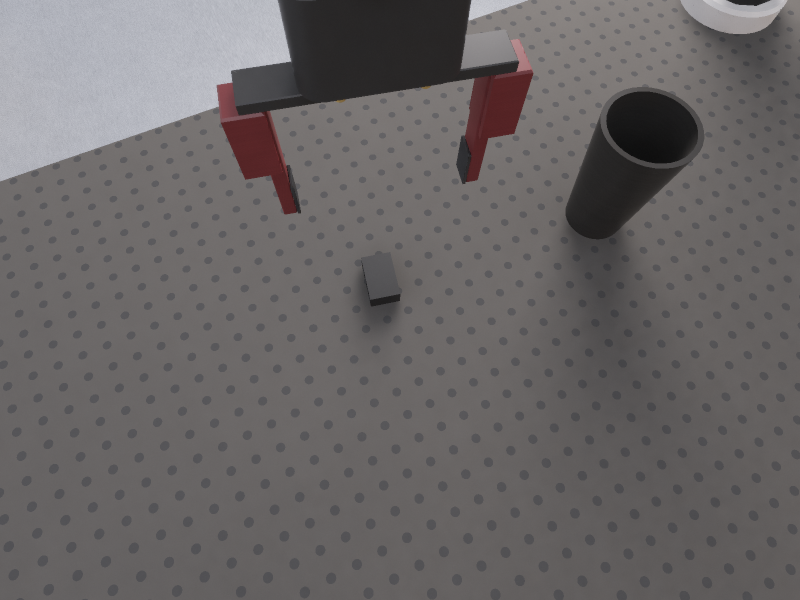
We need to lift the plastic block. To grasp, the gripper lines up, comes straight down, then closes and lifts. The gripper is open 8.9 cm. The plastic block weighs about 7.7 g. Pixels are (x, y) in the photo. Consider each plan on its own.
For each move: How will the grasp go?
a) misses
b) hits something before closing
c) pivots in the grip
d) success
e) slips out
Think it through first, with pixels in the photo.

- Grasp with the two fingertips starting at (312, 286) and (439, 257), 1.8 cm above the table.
Way in: clear.
Between the pads: nothing. They close 0.6 cm short of it.
Answer: a

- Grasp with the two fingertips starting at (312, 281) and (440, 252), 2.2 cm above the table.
Way in: clear.
Between the pads: nothing. They close 1.0 cm short of it.
Answer: a

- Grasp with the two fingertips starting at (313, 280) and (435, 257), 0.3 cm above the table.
Way in: clear.
The fingers overlap it by 0.9 cm from their tips.
Width at the pads: 2.0 cm
Once gripped, the pads press on it head-on.
Weight: about 7.7 g
Center of mass: (380, 279), 1.2 cm horizontally from the middle of where it's gripped
The pads can hold that.
Answer: d

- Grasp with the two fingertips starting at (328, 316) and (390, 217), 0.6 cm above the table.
Way in: clear.
The fingers overlap it by 0.6 cm from their tips.
They meet a corner or a slope.
That's too steep for friction to hold.
Answer: e

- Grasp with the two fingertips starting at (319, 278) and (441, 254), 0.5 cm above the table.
Way in: clear.
The fingers overlap it by 0.8 cm from their tips.
Width at the pads: 2.0 cm
Once gripped, the pads press on it head-on.
Weight: about 7.7 g
Center of mass: (380, 279), 1.2 cm horizontally from the middle of where it's gripped
The pads can hold that.
Answer: d
